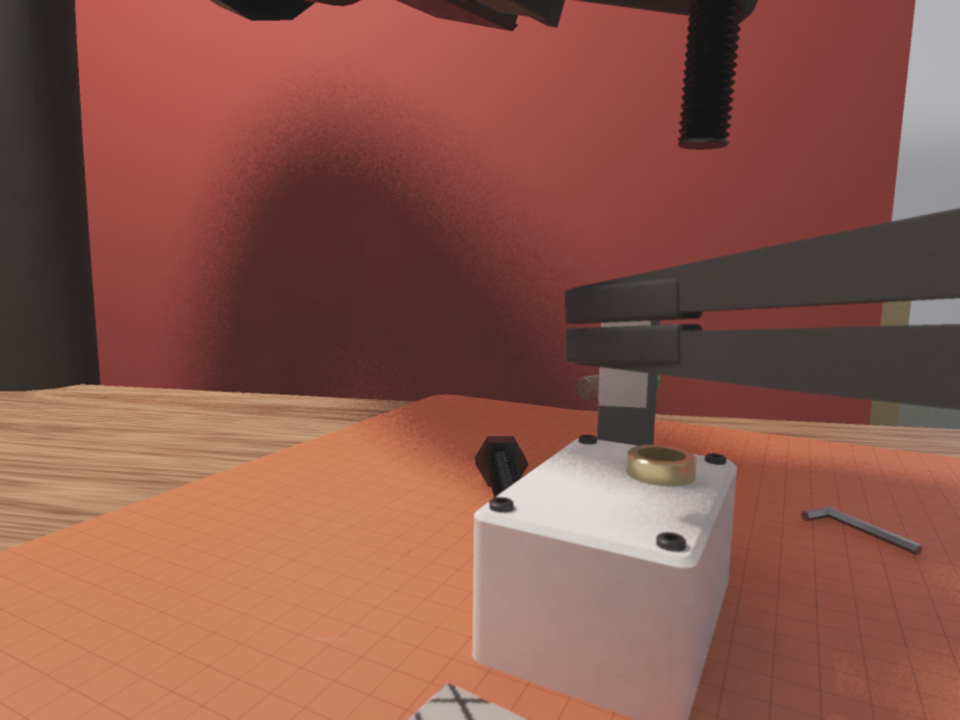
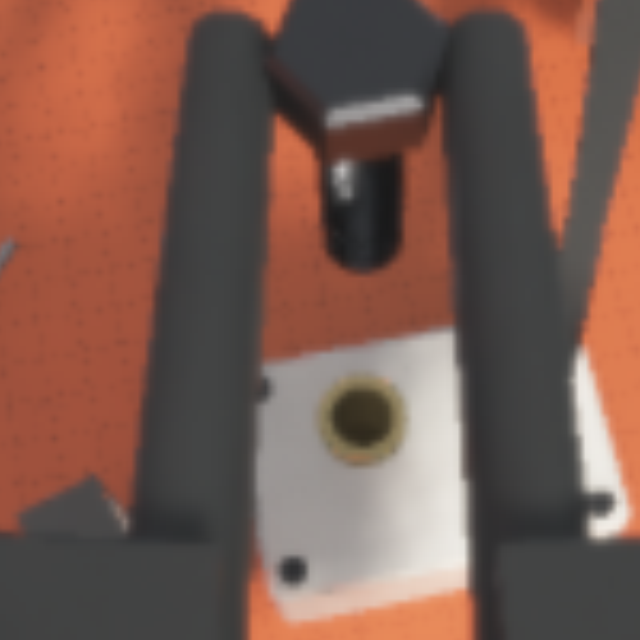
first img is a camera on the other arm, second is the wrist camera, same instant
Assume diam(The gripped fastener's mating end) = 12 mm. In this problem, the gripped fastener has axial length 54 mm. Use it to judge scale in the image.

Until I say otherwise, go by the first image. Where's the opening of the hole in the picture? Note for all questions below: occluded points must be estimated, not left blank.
[661, 454]
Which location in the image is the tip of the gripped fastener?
[702, 145]
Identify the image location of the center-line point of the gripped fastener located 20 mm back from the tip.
[710, 56]
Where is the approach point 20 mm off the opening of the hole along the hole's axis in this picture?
[665, 379]
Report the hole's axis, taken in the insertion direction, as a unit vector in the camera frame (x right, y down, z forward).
[-0.01, 0.99, 0.15]
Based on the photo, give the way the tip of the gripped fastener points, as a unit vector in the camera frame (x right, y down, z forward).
[-0.04, 0.99, 0.15]
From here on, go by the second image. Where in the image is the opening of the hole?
[362, 416]
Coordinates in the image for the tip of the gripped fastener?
[363, 238]
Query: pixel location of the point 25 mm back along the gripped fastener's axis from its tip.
[360, 160]
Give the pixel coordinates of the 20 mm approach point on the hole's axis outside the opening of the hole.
[362, 387]
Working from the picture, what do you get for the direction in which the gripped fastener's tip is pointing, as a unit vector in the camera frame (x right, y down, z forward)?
[0.01, 0.54, 0.84]
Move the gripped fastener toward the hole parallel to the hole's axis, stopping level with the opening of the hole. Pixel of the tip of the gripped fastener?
[362, 388]
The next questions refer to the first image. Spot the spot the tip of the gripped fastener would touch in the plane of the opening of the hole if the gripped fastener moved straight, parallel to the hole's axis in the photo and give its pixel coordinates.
[682, 458]
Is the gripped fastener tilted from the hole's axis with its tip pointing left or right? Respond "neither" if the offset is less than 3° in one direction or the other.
neither
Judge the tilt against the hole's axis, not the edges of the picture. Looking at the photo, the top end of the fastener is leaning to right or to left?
right
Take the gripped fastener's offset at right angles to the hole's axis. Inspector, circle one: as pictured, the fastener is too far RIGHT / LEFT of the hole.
Right
